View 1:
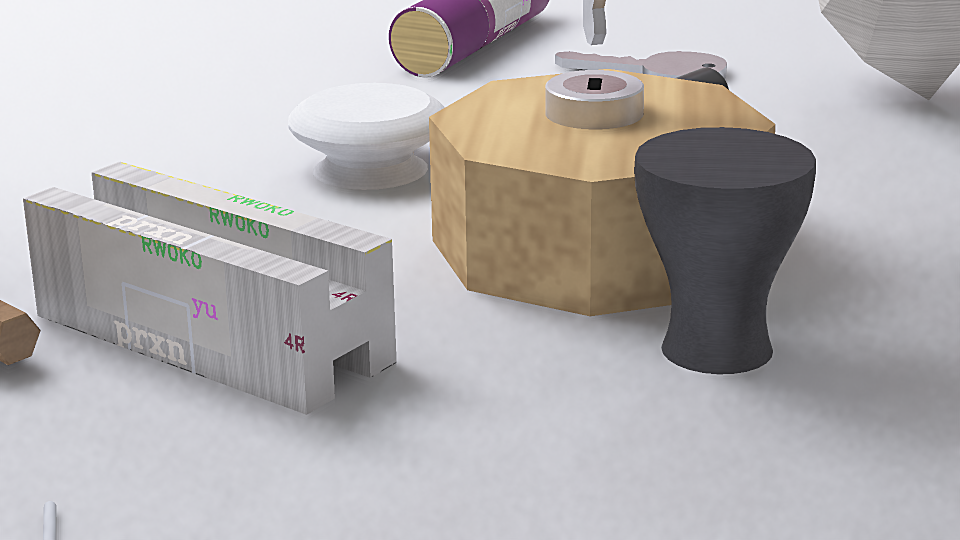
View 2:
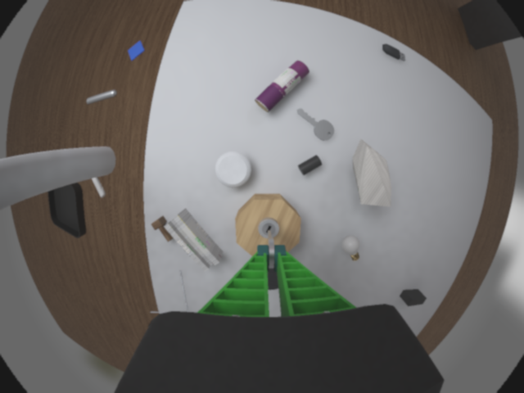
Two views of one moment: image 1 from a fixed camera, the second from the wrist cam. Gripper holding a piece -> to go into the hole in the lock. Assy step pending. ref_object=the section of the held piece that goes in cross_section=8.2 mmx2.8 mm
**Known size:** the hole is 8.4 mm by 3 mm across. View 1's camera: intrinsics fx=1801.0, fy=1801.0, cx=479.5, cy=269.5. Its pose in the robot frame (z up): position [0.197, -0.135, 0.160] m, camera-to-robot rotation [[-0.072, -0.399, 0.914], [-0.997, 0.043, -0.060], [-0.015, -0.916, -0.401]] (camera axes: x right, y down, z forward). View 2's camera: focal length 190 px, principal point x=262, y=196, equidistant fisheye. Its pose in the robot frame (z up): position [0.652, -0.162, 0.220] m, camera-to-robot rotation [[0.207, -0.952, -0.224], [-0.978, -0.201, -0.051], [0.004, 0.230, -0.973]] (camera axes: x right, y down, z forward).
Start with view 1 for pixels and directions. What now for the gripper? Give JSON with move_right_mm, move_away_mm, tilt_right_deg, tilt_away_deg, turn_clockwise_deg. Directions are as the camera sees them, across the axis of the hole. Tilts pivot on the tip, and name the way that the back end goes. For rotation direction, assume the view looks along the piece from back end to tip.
{"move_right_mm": 0.0, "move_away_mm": 0.0, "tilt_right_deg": 0, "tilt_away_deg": 0, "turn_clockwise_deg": 22}

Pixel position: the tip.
x=594, y=43

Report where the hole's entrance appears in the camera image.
x=594, y=84

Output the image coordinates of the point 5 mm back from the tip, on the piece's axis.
x=595, y=21

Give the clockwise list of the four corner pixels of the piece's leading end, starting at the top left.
x=587, y=42, x=599, y=41, x=602, y=44, x=590, y=45

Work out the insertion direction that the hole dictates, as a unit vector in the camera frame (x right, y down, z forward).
[0.02, 0.92, 0.40]

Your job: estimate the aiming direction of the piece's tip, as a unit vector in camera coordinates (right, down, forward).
[0.02, 0.92, 0.40]

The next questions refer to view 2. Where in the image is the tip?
x=269, y=233

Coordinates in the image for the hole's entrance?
x=268, y=229

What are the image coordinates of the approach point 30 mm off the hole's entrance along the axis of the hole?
x=270, y=242

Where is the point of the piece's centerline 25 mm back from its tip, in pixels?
x=270, y=244

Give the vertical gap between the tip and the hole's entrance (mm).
9.4

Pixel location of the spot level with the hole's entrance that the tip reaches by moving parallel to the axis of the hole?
x=268, y=229

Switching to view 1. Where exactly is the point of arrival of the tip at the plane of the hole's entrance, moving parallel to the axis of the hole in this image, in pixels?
x=594, y=84
